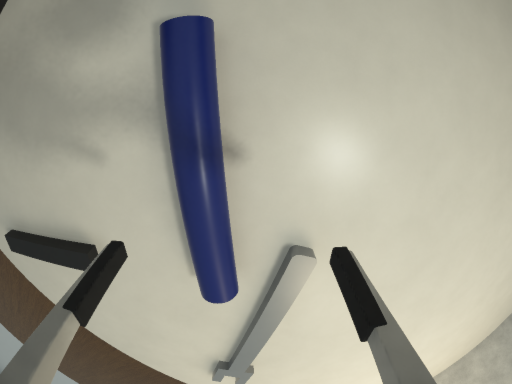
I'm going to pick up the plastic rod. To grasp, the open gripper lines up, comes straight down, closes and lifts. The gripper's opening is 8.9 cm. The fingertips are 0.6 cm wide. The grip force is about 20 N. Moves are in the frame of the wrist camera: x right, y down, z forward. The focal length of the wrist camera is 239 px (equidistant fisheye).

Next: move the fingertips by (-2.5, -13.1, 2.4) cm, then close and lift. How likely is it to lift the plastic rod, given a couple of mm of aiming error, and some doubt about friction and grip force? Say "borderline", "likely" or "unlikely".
borderline

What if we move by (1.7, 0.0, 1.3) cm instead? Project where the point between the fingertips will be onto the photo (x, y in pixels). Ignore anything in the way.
(264, 248)

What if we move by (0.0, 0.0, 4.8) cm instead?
(234, 235)
